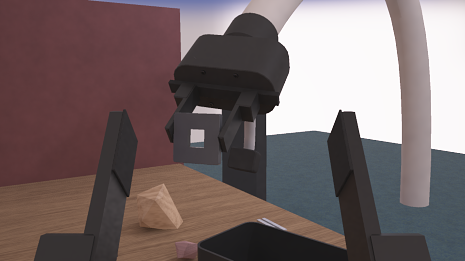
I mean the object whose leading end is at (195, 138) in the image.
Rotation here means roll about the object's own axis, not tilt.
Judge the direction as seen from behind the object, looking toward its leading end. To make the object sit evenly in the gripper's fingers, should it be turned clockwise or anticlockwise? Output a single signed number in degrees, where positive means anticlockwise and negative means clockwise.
6
